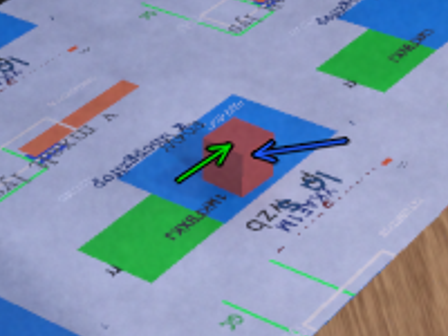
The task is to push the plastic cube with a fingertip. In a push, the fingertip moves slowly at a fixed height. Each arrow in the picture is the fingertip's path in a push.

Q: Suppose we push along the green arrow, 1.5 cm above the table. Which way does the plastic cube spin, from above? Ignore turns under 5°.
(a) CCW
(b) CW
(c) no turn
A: b
